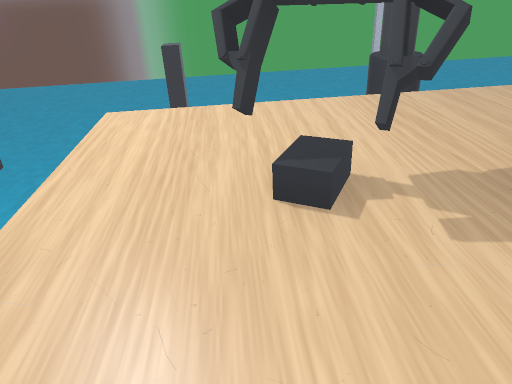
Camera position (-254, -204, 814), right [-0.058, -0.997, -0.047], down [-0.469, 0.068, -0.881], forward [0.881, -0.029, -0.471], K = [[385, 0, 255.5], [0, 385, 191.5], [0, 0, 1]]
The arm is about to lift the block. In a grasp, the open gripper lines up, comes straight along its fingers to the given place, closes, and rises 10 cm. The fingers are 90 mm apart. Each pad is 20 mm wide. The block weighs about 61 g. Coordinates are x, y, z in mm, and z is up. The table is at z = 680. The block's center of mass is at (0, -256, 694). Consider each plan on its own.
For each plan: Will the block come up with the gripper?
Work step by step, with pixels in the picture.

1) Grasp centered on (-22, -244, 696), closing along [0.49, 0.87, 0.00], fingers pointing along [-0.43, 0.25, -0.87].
Open fingertips: (244, 171) and (370, 192)
Their height above the table: 16 mm
Way in: clear.
The fingers overlap it by 19 mm from their tips.
Width at the pads: 41 mm
Once gripped, the pads press on it head-on.
Weight: about 61 g
Center of mass: (314, 169)
The pads can hold that.
Answer: Yes

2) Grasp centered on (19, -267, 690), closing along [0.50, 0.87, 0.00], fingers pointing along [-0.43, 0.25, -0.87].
Open fingertips: (271, 154) and (383, 170)
Their height above the table: 10 mm
Way in: clear.
The fingers overlap it by 19 mm from their tips.
Width at the pads: 41 mm
Once gripped, the pads press on it head-on.
Weight: about 61 g
Center of mass: (314, 169)
The pads can hold that.
Answer: Yes

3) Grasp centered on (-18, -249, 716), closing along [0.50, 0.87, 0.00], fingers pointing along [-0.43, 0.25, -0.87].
Open fingertips: (250, 142) and (379, 160)
Their height above the table: 36 mm
Way in: clear.
Between the pads: nothing. They close 4 mm short of it.
Answer: No
